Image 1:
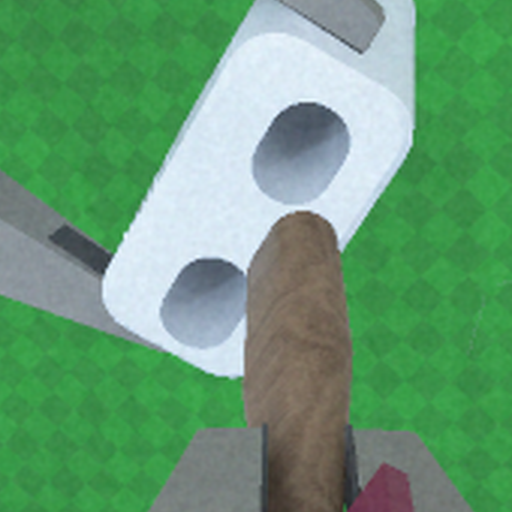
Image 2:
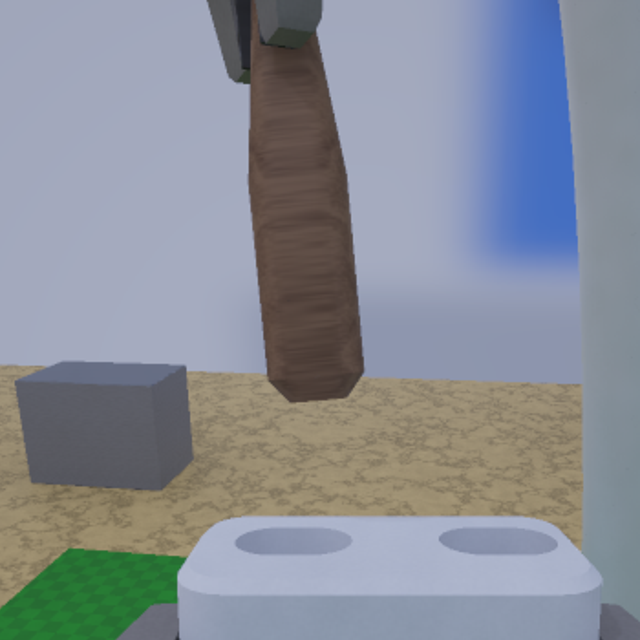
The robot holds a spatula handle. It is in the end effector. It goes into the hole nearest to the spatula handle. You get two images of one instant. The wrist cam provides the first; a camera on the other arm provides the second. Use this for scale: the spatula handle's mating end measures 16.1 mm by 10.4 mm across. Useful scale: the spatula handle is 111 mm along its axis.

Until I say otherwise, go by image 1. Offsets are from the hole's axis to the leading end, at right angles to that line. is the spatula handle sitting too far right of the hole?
yes
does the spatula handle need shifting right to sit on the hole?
no
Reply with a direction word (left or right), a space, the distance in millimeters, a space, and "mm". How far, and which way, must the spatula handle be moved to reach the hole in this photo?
left 2 mm
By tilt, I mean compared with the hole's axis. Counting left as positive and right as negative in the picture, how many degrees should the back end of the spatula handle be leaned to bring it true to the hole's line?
6°
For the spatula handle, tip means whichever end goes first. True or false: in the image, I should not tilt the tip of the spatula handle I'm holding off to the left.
True
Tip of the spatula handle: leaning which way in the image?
Left
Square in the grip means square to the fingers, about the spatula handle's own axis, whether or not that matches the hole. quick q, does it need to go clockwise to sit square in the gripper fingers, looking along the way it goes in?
no
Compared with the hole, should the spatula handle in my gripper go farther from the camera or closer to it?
It should go closer to the camera.
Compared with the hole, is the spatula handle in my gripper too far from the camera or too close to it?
It's too far from the camera.
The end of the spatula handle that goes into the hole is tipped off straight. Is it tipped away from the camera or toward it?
away
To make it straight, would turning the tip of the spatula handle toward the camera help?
Yes
